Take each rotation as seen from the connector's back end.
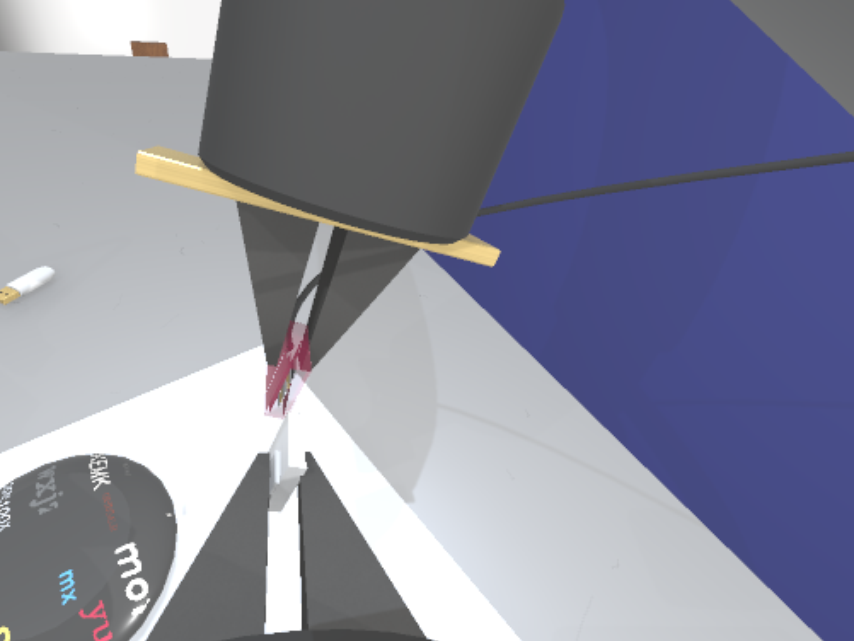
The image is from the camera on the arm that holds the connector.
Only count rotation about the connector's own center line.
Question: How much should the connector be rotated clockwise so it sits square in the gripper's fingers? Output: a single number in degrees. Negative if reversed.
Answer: -16
